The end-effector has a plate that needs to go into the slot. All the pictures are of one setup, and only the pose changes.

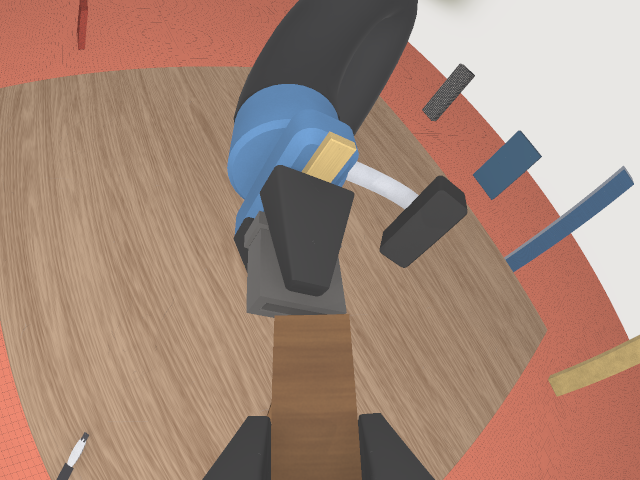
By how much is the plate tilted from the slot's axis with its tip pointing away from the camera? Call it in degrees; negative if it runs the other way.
2
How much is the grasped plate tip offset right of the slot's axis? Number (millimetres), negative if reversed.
5.2
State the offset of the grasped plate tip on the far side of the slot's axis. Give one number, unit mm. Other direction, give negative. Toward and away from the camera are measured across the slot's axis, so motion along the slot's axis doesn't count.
-7.1

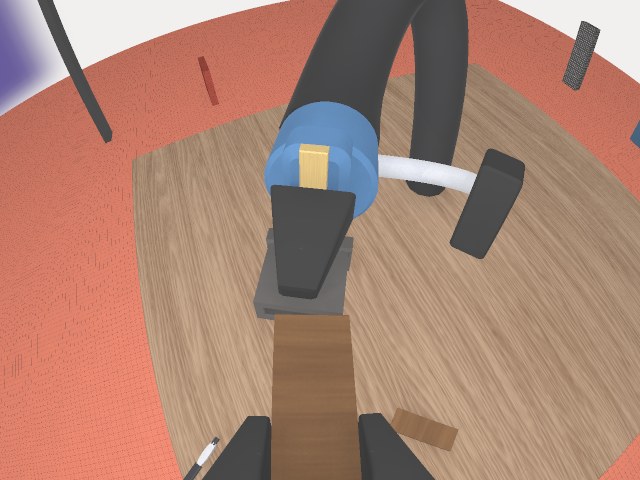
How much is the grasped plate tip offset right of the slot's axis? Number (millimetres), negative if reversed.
5.3
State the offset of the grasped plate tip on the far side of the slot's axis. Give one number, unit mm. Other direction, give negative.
-17.8

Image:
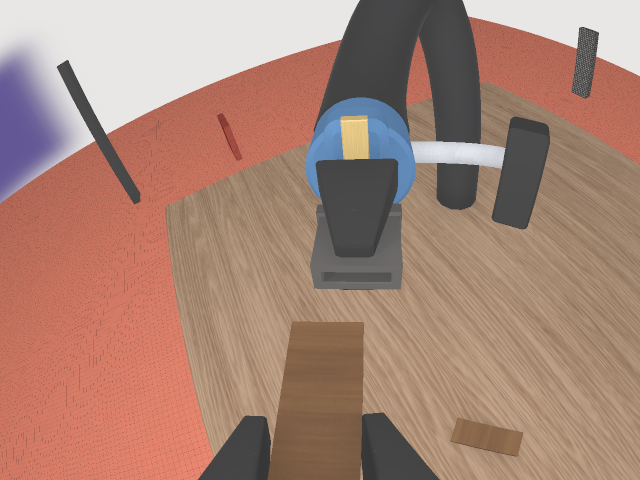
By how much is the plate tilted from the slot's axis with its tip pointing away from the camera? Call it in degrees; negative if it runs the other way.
0
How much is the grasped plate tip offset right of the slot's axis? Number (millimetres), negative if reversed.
-9.3
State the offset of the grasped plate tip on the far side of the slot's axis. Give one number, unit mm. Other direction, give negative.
3.4

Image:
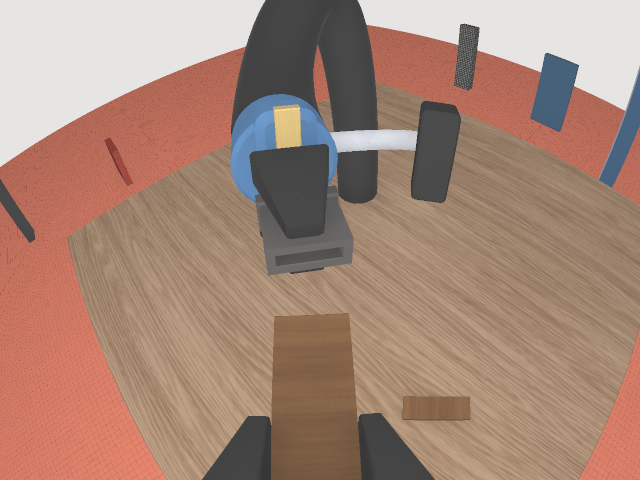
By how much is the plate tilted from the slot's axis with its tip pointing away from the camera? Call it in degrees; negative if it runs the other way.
-8
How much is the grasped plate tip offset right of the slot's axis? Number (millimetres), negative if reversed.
-4.8
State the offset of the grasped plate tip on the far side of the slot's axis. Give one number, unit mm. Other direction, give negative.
1.7

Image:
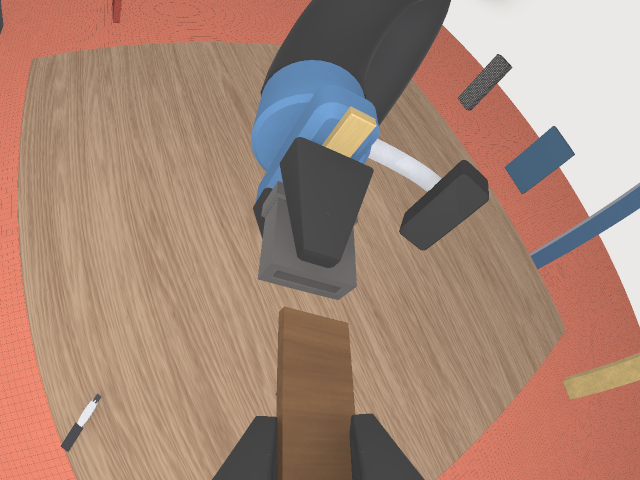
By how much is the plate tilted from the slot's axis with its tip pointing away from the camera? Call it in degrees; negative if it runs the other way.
5
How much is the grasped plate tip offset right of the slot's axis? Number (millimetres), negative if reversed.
2.9
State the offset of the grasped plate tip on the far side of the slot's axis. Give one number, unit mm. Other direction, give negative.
-3.6

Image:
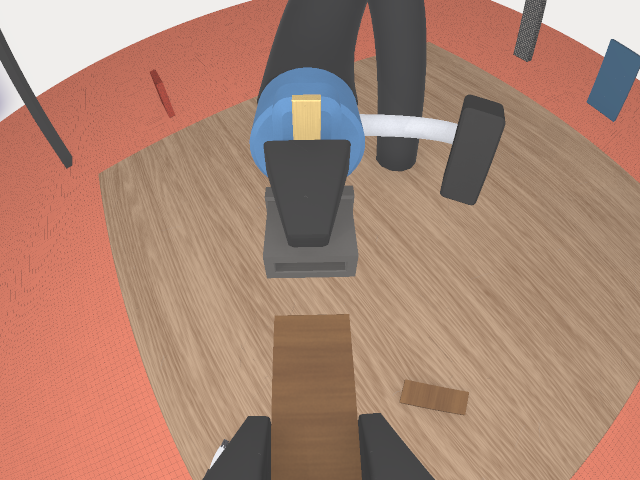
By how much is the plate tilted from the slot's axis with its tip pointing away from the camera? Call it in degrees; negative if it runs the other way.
0
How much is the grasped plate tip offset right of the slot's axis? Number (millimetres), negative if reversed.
0.0
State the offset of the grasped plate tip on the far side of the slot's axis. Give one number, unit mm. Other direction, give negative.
0.0

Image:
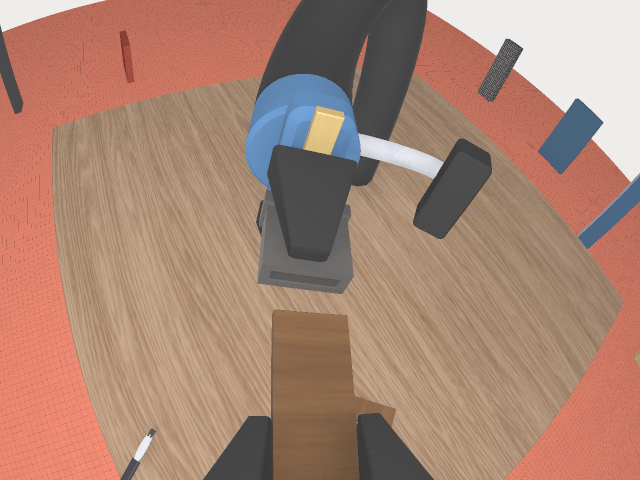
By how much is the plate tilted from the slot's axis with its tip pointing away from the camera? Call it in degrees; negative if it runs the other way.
-2
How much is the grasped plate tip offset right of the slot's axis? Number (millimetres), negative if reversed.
1.7
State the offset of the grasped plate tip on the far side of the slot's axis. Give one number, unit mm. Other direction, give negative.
-6.5

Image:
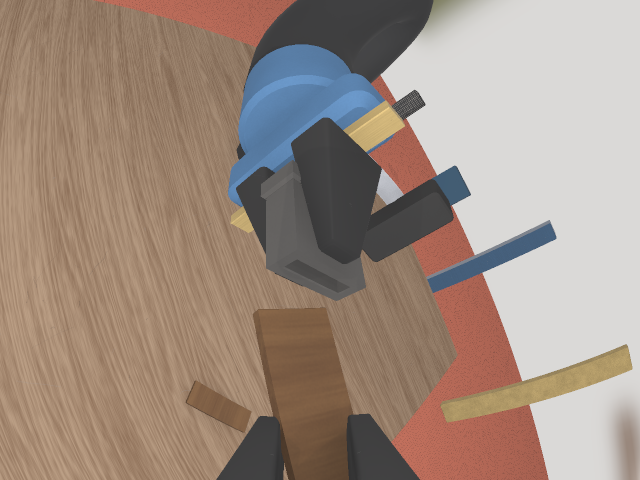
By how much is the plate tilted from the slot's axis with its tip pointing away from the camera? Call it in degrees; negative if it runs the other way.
-9
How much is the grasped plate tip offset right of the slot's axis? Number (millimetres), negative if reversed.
-10.4
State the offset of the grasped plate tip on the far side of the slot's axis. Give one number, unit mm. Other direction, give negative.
2.4
